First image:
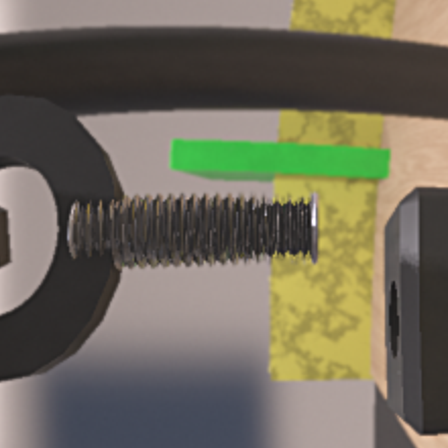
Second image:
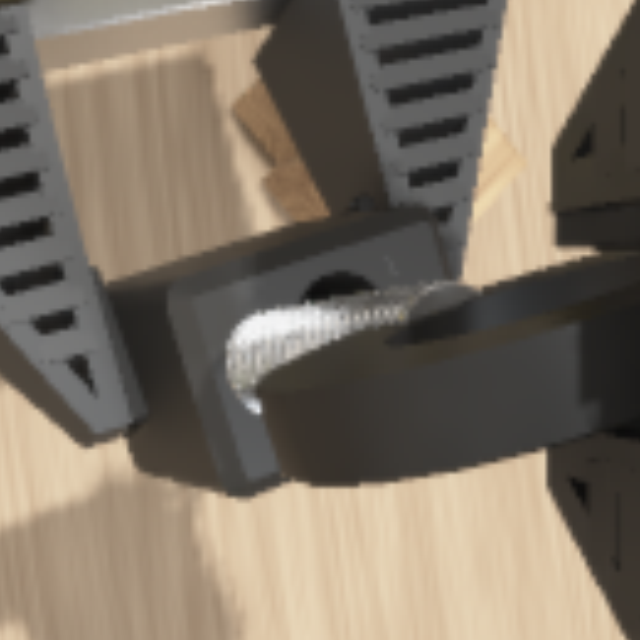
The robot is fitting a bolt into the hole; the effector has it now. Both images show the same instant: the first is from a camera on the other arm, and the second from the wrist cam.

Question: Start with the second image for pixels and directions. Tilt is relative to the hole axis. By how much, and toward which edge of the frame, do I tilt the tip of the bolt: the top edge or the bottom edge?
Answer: 2.9° toward the top edge
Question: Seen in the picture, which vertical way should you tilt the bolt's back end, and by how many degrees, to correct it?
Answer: Down, 2.9°
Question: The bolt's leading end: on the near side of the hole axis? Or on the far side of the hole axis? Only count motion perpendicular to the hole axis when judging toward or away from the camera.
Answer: near side
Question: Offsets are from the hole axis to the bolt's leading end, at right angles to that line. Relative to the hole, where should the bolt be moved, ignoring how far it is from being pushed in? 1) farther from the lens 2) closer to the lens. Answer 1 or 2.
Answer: 1
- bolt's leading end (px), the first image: (317, 228)
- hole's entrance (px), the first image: (393, 320)
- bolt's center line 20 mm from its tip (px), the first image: (170, 230)
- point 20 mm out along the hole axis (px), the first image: (245, 322)
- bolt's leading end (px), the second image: (274, 363)
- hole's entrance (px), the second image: (343, 324)
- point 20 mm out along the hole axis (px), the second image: (439, 323)
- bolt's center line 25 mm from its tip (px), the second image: (402, 352)
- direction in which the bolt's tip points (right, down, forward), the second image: [-0.58, 0.07, 0.81]
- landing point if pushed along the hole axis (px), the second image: (234, 362)
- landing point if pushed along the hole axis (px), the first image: (393, 228)
